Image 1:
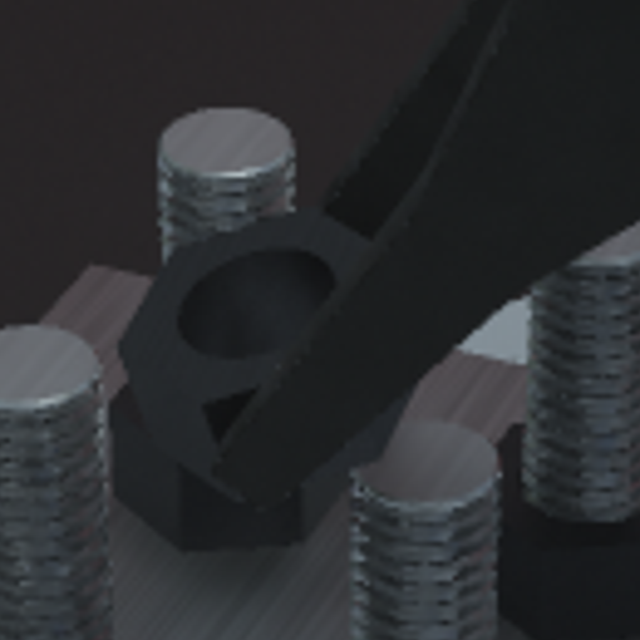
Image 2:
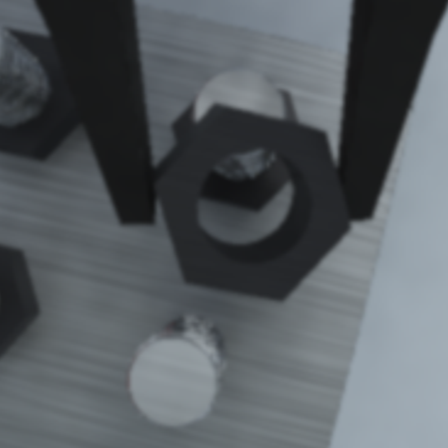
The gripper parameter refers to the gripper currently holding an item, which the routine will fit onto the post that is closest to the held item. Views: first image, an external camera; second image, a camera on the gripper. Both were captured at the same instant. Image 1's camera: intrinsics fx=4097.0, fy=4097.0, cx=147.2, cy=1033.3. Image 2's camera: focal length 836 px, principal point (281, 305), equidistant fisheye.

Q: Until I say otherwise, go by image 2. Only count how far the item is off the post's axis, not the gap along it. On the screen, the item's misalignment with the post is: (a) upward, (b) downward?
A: (b) downward
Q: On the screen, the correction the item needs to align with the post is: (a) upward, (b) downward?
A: (a) upward
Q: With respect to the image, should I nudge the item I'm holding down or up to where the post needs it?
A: up
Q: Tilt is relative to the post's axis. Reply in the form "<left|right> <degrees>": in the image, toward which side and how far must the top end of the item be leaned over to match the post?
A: left 8.9
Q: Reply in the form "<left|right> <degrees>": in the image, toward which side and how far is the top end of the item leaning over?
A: right 8.9
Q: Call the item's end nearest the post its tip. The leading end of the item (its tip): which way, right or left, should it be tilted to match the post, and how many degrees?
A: Right, 8.9°
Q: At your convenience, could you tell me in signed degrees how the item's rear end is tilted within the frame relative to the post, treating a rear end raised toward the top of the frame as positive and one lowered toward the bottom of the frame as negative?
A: -13.3°
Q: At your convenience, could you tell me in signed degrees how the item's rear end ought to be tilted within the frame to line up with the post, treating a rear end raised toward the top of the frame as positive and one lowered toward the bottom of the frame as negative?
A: +13.3°
